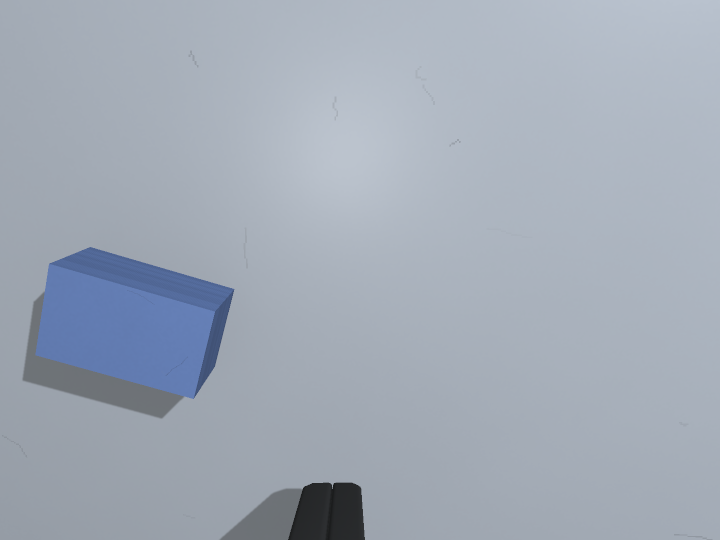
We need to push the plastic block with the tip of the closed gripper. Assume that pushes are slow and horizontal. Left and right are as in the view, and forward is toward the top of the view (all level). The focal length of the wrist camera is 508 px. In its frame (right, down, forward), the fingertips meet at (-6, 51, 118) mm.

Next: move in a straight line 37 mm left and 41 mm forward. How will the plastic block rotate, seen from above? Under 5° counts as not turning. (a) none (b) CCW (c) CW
a

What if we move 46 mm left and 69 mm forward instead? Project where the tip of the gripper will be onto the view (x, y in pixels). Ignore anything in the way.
(96, 192)

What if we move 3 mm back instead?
(332, 500)
